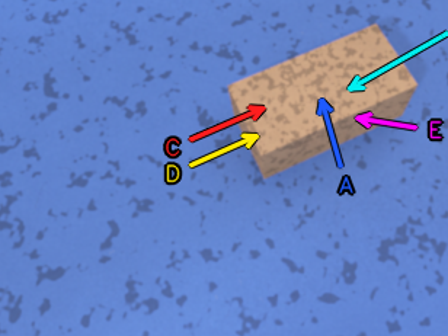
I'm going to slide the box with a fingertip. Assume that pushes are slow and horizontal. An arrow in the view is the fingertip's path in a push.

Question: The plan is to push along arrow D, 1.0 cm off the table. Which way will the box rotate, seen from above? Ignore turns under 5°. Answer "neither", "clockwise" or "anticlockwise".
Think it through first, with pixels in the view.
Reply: The push goes from (191, 165) to (256, 136).
In the view, it goes mostly right.
The center of mass is at (320, 101). Projected to the push's height, it's at (319, 108).
The push's line passes through the center of mass.
Pushing right, through the center of mass, slides it with almost no turn.
Answer: neither
